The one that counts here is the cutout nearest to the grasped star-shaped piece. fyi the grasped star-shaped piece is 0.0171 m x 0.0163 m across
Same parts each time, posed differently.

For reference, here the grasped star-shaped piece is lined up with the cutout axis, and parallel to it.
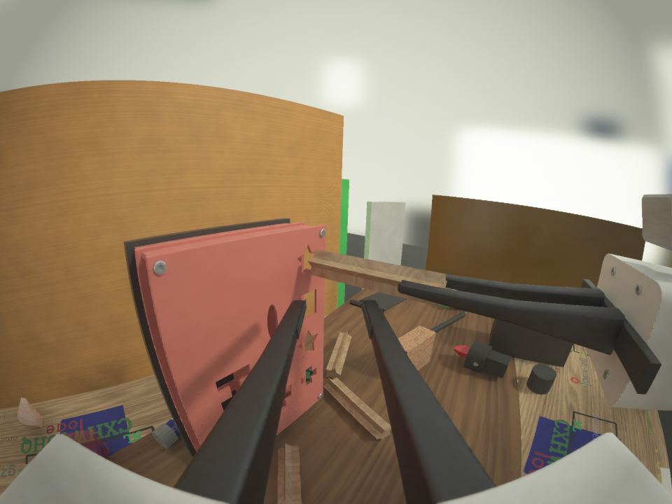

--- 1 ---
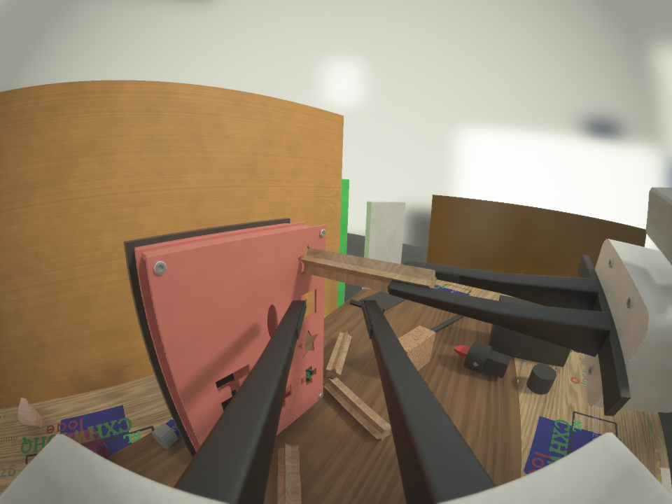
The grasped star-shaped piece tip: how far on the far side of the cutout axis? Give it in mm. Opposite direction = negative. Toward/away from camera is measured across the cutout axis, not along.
0.1
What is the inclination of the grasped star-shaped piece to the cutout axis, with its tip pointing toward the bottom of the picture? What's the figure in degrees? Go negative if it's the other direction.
1
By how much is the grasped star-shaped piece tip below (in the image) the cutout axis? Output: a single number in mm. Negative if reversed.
-0.1
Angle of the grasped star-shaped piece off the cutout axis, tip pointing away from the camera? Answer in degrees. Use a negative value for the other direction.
0
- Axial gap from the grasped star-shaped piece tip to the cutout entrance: 0.5 mm

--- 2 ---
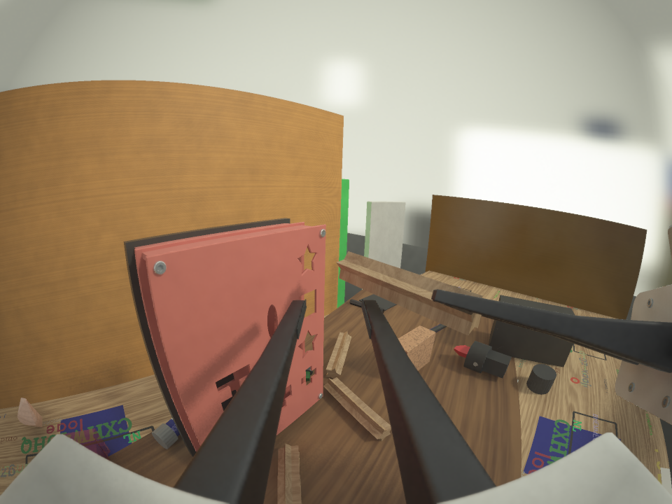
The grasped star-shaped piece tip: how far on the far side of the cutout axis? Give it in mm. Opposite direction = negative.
-2.8
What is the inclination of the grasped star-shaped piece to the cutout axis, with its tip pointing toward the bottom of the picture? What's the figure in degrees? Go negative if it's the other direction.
-7
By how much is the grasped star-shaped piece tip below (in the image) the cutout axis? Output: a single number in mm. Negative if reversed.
-2.2
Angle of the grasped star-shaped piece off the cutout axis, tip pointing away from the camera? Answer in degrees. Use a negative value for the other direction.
17
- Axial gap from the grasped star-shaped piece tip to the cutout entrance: 32.1 mm

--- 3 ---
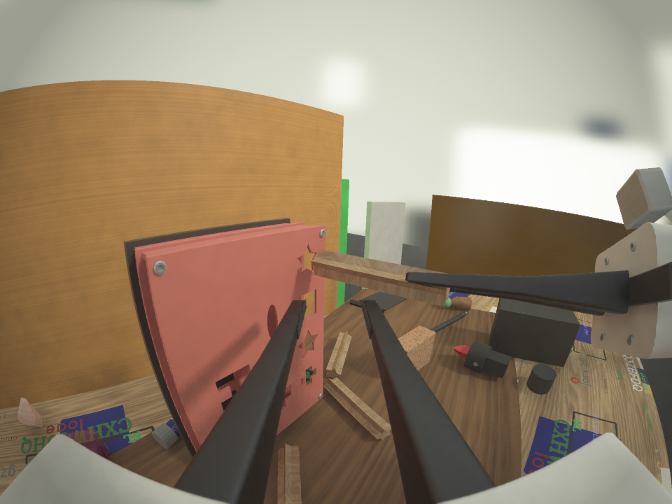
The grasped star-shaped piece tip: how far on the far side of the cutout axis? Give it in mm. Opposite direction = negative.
-0.2
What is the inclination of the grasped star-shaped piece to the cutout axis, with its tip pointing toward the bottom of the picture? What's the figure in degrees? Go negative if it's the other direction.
0
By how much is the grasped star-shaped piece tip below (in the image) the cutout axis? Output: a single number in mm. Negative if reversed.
-0.5
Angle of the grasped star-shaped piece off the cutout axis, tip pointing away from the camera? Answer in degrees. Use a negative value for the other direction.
0
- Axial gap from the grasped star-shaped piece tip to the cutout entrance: 9.3 mm

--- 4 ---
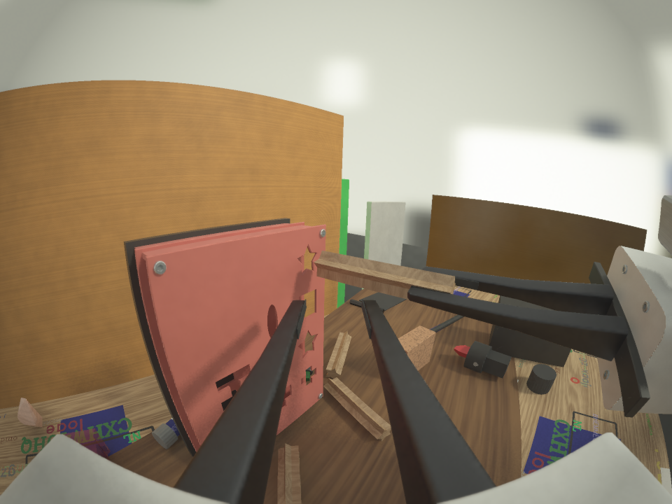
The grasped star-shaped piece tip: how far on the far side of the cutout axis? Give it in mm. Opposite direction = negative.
0.0
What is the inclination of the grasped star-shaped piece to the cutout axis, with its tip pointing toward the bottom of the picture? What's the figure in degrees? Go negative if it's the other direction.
0
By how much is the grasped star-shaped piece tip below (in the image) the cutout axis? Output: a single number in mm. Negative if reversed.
0.0
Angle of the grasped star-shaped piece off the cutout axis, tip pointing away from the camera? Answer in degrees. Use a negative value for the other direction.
0
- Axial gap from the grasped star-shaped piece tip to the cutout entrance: 11.6 mm

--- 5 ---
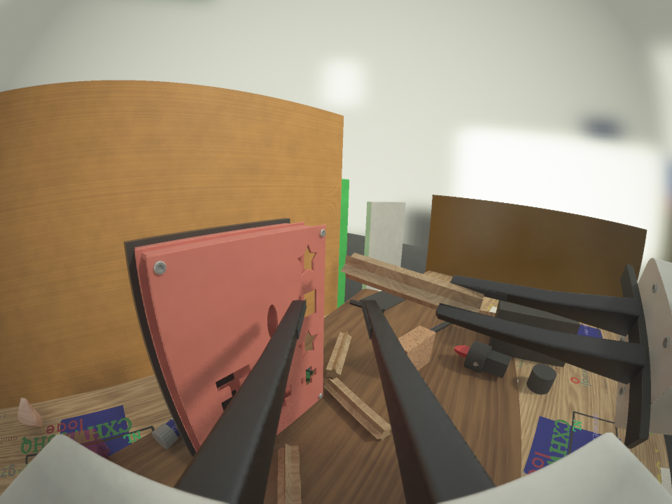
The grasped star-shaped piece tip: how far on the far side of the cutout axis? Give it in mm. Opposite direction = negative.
5.3
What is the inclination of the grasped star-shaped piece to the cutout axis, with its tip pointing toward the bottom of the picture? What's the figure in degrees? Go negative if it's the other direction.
-6
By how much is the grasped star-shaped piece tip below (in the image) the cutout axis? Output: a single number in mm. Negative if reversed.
-3.2
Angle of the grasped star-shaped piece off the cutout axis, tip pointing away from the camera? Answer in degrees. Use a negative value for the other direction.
-2
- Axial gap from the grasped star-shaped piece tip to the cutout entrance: 28.5 mm

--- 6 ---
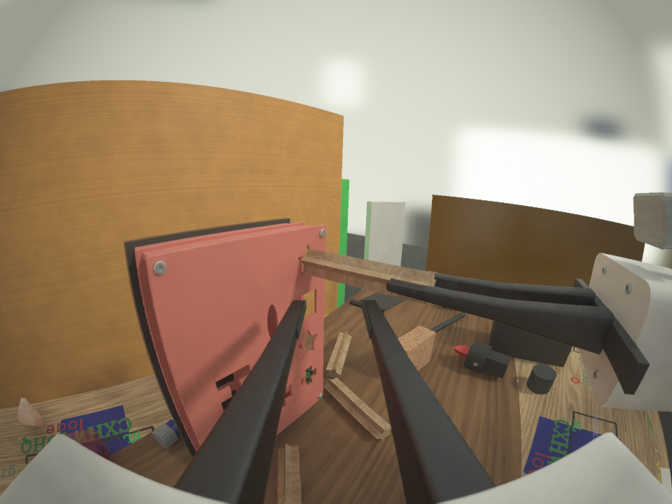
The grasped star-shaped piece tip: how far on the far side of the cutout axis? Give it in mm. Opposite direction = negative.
0.2
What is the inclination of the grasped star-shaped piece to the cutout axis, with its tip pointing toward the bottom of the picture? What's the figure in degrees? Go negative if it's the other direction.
0
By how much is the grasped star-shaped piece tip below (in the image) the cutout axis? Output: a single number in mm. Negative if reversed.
0.4
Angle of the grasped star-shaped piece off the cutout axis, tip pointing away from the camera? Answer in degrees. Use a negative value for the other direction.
0
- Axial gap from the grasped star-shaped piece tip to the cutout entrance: 0.2 mm

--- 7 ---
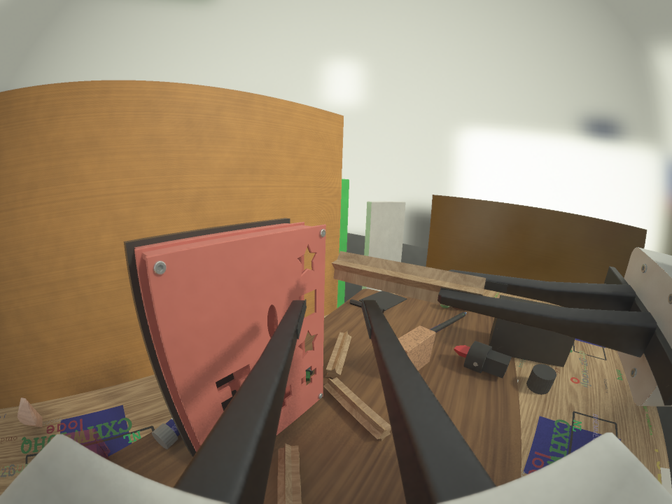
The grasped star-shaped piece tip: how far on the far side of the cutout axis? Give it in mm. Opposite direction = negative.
-4.8
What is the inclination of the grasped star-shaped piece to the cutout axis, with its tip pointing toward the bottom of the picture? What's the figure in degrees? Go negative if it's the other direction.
0
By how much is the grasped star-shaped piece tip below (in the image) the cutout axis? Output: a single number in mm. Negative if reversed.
-1.3
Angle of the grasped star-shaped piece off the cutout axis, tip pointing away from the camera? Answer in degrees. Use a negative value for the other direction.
0
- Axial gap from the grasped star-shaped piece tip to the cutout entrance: 27.9 mm
